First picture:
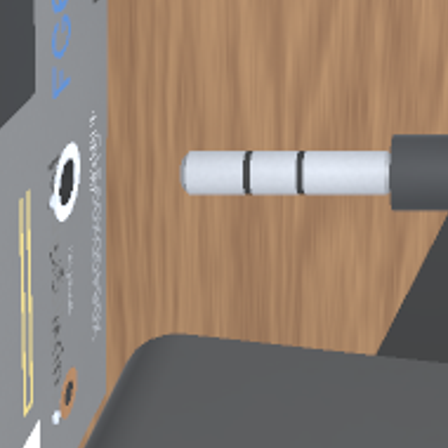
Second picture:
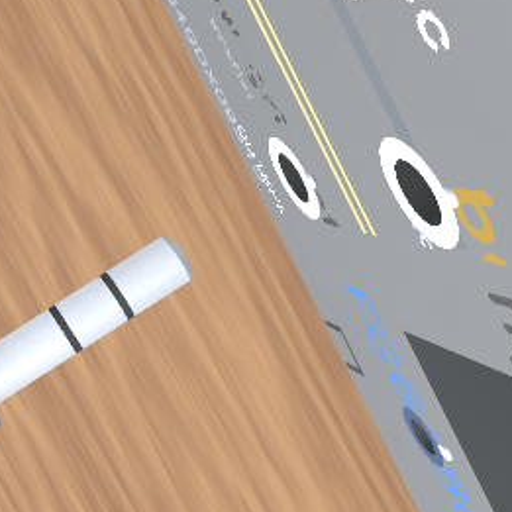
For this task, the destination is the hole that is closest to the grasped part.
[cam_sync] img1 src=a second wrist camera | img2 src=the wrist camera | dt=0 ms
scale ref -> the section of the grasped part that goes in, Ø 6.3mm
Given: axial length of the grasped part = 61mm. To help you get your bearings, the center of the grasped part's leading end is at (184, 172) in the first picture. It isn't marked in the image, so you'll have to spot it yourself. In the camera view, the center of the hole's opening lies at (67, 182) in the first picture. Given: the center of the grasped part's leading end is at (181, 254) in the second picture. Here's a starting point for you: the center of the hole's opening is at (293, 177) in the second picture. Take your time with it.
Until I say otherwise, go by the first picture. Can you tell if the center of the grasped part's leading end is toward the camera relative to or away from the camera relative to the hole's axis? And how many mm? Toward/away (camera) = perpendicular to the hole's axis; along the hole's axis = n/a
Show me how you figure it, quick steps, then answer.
The first picture: tip at (184, 172), hole at (67, 182)
The second picture: tip at (181, 254), hole at (293, 177)
Let g be the gap along the axis, d the offset away from the first picture's camera, and s the offset downward in the first picture
s ≈ -2.9 mm
In the first picture it looks 15.6 mm out along the axis: 0.96 g + 0.28 d = 15.6
In the second picture it looks 2.2 mm across the axis (down is positive): -0.6 d - 0.8 s = 2.2
Solving: g = 16.2 mm, d = 0.2 mm
=> away, 0.2 mm
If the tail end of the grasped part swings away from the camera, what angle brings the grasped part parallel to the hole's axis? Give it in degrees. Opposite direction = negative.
+3
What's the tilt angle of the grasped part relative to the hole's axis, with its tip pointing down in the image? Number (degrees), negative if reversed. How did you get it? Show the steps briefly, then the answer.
Tip at (184, 172)
30 mm back along its center line: (393, 172)
If it were straight, that would be at (392, 192)
The difference has a component of 19.2 px up in the image
At about 6.96 px/mm, that's 19.2 / 6.96 = 2.8 mm
Its tail end leans asin(2.8 / 30) = 5° that way, so its tip points down in the image
=> +5
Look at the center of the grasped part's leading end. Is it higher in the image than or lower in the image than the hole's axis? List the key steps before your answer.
Tip at (184, 172), hole at (67, 182)
Gap along the axis ≈ 16.2 mm
Pushed straight in, it lands at (70, 161)
Its miss has a component of 20.4 px up in the image
Scale that way ≈ 7.06 px/mm
Offset = 20.4 / 7.06 = 2.9 mm
=> higher
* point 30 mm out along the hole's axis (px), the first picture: (278, 201)
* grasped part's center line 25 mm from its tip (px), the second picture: (10, 364)
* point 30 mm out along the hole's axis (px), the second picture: (73, 287)
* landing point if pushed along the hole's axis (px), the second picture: (298, 195)
